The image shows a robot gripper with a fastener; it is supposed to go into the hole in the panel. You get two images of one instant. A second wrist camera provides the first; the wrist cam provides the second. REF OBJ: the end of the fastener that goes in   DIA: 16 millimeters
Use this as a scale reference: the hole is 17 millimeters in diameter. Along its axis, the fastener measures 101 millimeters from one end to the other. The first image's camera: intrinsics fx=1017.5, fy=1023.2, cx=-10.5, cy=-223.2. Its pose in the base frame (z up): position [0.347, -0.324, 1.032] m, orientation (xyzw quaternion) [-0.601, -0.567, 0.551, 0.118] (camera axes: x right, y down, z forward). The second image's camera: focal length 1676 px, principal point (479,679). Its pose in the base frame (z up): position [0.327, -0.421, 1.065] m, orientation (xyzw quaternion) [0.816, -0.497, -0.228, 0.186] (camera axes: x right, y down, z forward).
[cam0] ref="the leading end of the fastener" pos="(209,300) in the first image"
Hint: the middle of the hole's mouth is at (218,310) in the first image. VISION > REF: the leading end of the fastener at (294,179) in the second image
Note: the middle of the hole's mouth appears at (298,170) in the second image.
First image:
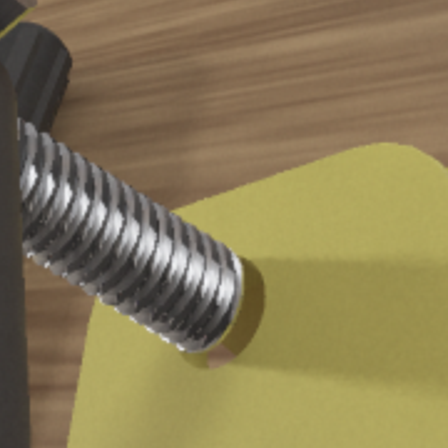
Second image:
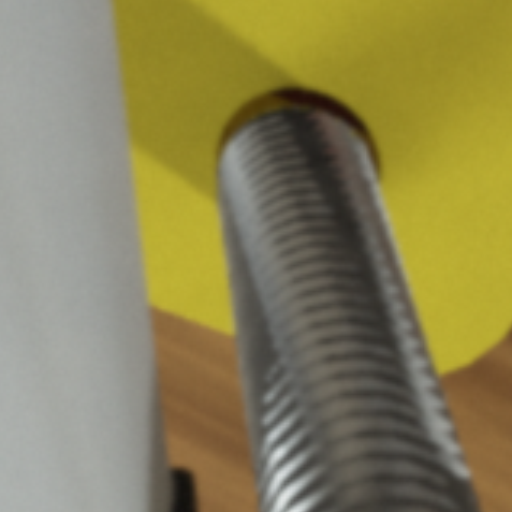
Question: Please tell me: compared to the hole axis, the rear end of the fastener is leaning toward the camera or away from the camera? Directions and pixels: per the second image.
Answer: Toward

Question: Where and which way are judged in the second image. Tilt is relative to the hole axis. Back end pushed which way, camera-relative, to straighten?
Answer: Away from the camera.

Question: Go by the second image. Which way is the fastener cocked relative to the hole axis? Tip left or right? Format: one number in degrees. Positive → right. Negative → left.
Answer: -8

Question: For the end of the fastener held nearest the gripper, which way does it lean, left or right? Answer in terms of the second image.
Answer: right
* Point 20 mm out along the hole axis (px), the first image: (128,233)
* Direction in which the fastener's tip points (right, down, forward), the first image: [0.80, 0.56, 0.21]
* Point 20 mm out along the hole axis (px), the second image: (285,251)
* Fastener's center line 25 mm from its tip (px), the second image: (317,283)
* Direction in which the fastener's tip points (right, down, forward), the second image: [-0.17, -0.61, 0.78]
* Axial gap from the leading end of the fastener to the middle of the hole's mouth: 2.4 mm
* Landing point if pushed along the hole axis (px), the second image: (295,170)
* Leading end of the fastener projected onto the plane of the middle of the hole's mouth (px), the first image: (220,309)
